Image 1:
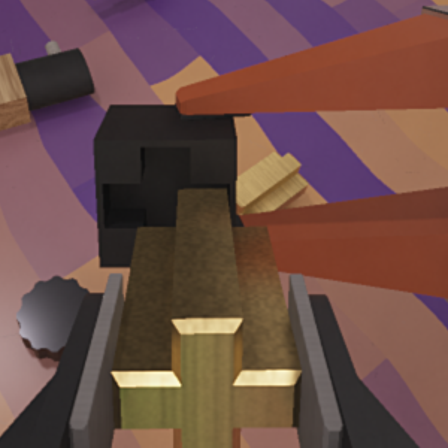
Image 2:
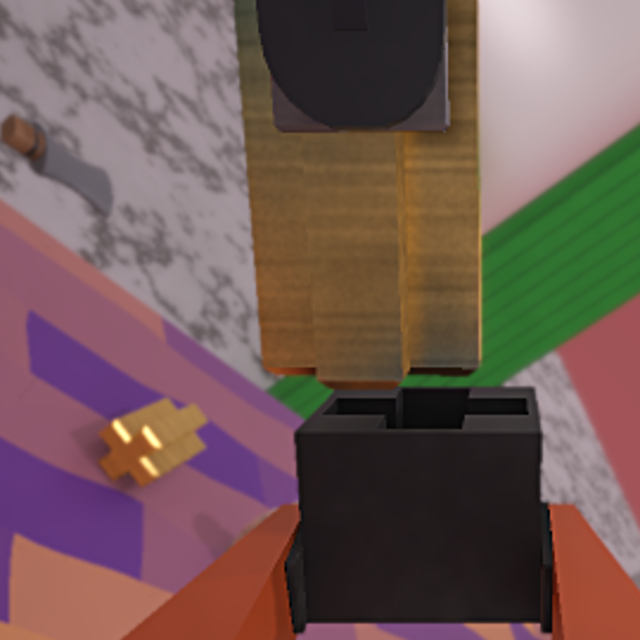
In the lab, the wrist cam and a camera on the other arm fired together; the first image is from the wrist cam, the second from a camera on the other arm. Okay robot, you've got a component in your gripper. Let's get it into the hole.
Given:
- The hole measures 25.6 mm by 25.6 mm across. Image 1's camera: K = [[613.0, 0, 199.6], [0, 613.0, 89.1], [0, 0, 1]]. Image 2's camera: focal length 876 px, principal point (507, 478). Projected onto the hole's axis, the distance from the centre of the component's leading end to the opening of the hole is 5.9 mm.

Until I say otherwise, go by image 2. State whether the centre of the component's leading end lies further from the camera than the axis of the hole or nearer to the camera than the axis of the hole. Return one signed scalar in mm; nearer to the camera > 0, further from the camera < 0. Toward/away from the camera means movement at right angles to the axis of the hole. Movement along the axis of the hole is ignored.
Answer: +7
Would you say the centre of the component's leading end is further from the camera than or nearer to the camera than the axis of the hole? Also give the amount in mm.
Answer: nearer, 7 mm
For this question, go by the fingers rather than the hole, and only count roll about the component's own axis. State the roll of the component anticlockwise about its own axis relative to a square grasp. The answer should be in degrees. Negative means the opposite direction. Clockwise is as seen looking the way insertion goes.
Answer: 0
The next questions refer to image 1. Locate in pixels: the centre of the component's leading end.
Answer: (202, 245)
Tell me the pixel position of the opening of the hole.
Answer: (166, 206)
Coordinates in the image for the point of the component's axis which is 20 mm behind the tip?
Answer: (204, 307)
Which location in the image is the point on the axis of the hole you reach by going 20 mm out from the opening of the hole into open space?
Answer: (160, 258)
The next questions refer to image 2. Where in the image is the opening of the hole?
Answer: (428, 406)
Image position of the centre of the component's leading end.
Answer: (376, 370)
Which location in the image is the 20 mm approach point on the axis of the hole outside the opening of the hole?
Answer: (424, 246)
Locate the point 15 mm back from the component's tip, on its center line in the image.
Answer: (371, 241)
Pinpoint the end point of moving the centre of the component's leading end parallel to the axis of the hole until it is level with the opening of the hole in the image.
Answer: (378, 418)
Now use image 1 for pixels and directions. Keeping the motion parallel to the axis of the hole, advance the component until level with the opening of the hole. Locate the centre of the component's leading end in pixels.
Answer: (202, 230)
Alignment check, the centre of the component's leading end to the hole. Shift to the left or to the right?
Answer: left
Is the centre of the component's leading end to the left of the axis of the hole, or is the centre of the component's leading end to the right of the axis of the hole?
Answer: right
